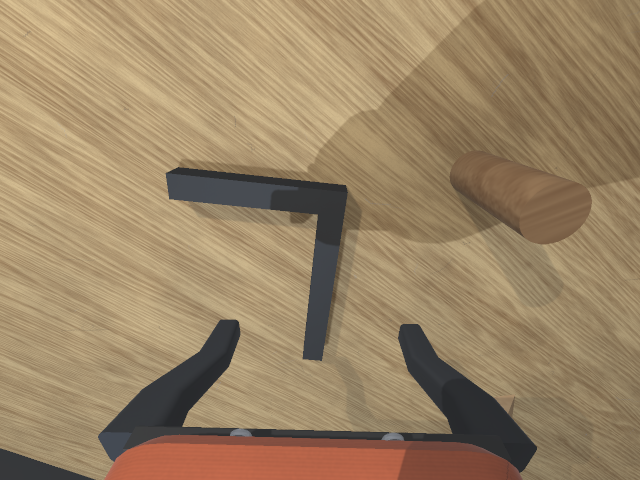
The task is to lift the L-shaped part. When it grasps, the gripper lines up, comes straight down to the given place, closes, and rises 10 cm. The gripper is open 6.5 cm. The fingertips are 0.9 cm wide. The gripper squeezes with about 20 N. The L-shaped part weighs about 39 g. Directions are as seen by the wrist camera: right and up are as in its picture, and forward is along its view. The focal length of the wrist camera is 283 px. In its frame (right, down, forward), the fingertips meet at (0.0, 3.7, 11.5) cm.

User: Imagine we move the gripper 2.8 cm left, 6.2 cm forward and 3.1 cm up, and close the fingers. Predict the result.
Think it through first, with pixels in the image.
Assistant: Open fingertips: (222, 248) and (326, 250)
Their height above the table: 0.5 cm
Way in: a finger hits the L-shaped part at (327, 264).
Answer: A finger hits the L-shaped part on the way in.

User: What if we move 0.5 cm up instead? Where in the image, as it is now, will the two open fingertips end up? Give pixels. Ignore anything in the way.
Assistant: (239, 315) and (399, 319)

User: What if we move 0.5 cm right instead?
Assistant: (252, 328) and (411, 332)

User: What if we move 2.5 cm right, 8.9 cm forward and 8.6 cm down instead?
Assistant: (309, 408) and (399, 411)

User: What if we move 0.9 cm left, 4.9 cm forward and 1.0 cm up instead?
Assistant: (249, 284) and (360, 286)
